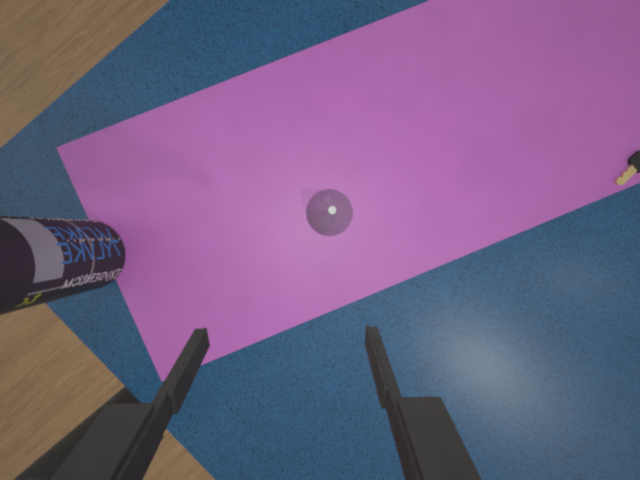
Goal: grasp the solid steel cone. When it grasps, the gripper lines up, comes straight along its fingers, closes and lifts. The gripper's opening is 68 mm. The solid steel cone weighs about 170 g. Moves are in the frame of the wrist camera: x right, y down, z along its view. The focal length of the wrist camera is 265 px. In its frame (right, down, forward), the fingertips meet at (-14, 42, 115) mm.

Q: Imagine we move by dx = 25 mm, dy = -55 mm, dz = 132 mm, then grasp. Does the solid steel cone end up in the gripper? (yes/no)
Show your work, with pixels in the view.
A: Open fingertips: (294, 225) and (367, 225)
Their height above the table: 16 mm
Way in: clear.
The fingers overlap it by 5 mm from their tips.
They meet a corner or a slope.
That's too steep for friction to hold.
Answer: no

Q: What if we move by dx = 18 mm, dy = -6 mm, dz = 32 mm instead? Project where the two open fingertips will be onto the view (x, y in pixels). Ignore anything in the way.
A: (266, 305) and (387, 304)

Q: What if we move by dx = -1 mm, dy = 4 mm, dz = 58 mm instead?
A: (244, 310) and (348, 309)

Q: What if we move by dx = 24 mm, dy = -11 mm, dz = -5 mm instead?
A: (260, 313) and (423, 312)

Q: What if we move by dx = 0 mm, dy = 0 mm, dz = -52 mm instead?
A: (115, 417) and (401, 410)

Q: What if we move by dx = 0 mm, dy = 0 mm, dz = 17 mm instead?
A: (222, 324) and (359, 322)

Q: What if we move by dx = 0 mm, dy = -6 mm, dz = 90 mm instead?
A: (257, 285) and (345, 284)

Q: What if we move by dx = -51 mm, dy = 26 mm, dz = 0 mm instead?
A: (91, 396) and (250, 392)

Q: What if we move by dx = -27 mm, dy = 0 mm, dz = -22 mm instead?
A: (103, 359) and (299, 356)
